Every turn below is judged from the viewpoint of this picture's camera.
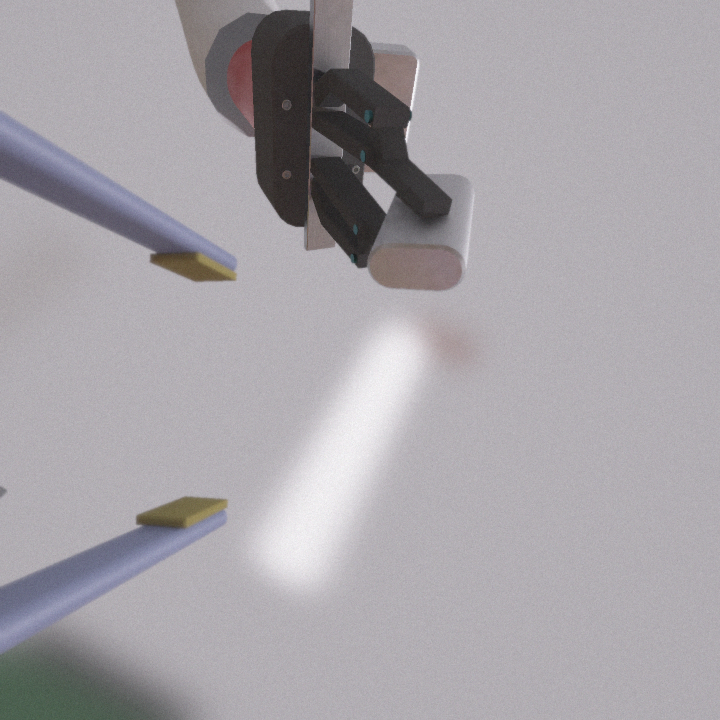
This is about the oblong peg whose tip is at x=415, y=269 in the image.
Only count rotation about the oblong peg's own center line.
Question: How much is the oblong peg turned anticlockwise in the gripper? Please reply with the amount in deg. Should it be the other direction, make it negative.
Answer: 10

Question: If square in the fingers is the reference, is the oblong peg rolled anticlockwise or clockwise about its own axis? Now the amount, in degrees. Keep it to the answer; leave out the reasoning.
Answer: 10° anticlockwise

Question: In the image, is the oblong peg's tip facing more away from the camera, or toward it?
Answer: toward
